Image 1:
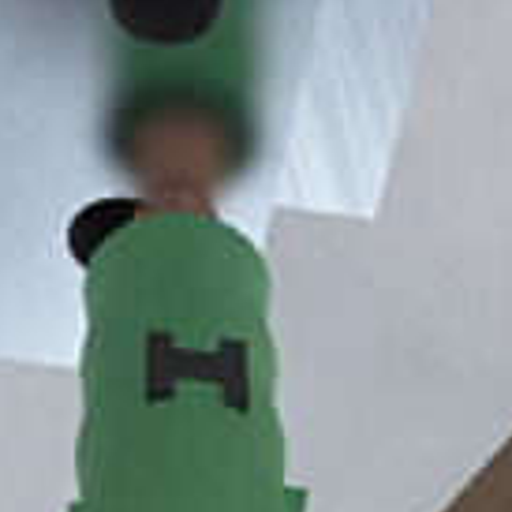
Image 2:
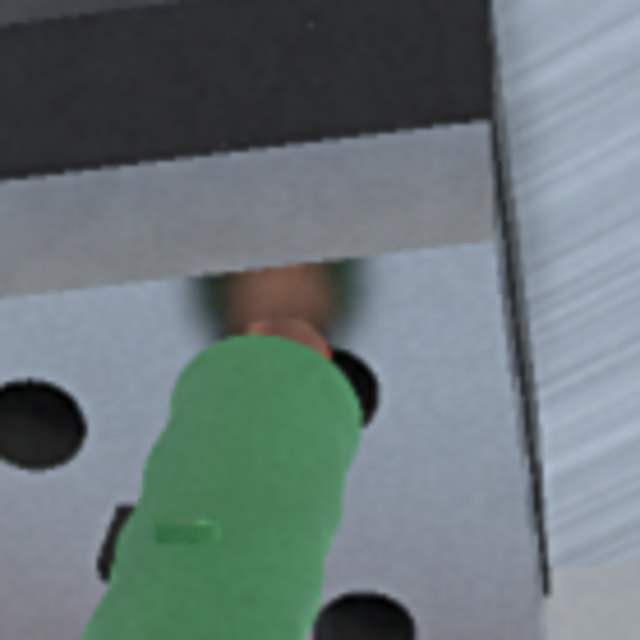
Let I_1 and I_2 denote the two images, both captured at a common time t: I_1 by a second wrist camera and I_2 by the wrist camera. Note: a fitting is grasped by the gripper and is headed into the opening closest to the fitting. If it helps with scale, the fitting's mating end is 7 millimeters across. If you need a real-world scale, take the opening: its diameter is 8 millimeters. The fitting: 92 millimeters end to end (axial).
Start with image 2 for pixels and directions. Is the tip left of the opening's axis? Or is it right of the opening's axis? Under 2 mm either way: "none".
Left
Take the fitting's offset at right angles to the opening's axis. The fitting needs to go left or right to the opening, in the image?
Right
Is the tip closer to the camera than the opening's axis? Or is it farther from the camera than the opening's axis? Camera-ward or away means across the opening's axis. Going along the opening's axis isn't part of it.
Closer
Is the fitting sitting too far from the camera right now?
No
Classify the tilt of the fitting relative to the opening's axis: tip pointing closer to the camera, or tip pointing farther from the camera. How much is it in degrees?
Closer, 1 deg
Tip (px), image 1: [175, 226]
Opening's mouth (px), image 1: [119, 239]
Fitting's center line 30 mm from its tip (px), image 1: [181, 469]
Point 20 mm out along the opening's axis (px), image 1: [108, 414]
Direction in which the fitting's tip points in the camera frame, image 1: [-0.06, -0.48, 0.87]
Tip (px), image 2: [284, 354]
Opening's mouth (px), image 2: [324, 394]
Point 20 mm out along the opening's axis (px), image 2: [314, 545]
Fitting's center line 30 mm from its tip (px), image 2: [213, 588]
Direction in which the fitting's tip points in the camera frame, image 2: [0.19, -0.56, 0.80]
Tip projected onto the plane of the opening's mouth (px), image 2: [285, 351]
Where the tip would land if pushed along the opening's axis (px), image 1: [175, 222]
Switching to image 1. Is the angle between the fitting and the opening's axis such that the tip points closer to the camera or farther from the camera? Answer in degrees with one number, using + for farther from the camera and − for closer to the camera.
+6
